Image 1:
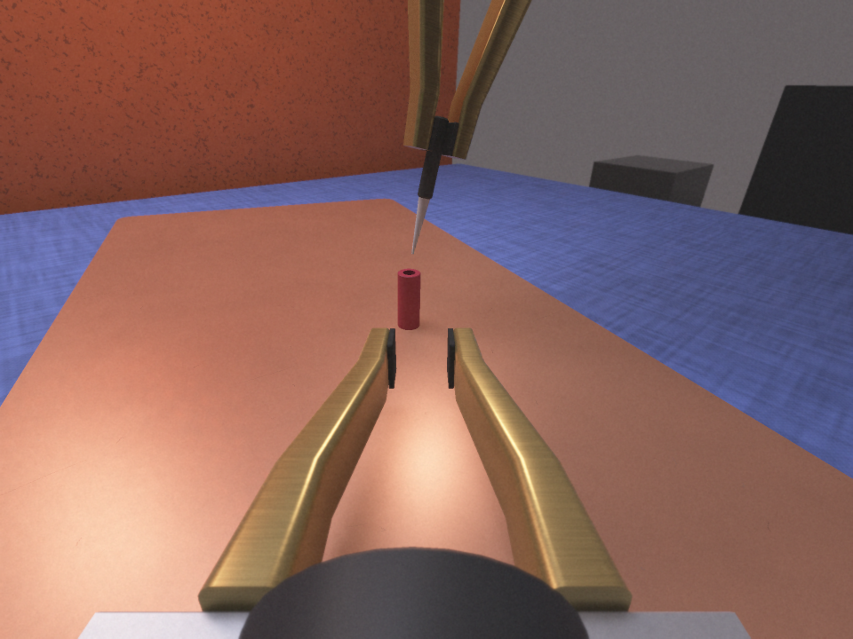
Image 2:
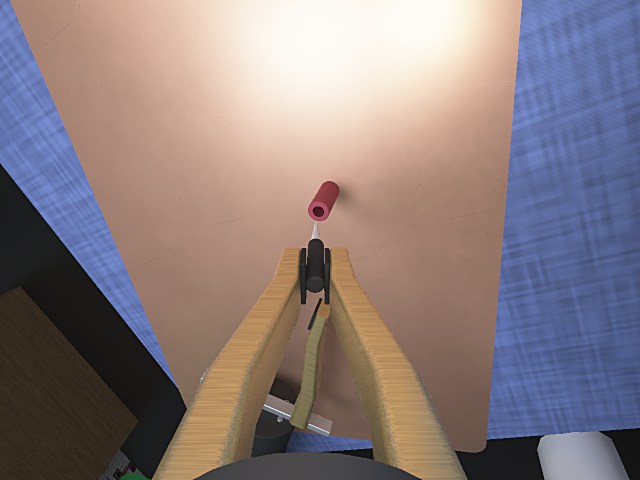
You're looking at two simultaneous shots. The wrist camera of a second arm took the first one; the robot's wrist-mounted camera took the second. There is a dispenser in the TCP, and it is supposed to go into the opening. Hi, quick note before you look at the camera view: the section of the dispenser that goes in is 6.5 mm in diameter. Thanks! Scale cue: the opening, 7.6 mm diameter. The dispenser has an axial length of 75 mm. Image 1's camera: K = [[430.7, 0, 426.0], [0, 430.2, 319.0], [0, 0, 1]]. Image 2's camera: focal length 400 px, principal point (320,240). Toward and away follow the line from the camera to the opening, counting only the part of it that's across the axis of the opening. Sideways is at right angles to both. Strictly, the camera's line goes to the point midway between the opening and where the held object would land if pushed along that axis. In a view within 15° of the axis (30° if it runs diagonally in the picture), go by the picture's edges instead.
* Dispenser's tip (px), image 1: (412,254)
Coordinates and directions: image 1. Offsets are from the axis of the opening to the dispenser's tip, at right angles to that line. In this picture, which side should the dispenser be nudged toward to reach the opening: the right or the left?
It should be nudged toward the left.
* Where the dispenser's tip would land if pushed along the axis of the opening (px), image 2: (320,213)
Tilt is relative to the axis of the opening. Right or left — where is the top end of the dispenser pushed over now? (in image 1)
It is pushed over to the right.
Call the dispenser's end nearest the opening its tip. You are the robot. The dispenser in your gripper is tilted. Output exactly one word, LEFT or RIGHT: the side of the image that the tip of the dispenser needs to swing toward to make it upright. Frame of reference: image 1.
RIGHT
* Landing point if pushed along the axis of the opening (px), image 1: (412,273)
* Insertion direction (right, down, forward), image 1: [-0.03, 0.88, 0.47]
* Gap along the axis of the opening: 12 mm
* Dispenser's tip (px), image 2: (316,222)
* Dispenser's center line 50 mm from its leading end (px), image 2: (315,259)
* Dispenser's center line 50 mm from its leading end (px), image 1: (431,165)
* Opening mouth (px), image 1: (409,272)
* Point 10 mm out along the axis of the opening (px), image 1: (409,256)
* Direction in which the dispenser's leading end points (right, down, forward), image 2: [0.00, -0.42, 0.91]
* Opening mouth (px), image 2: (318,211)
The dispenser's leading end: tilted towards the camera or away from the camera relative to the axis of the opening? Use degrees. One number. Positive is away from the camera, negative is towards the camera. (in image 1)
-9
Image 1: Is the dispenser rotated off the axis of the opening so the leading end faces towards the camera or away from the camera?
Towards
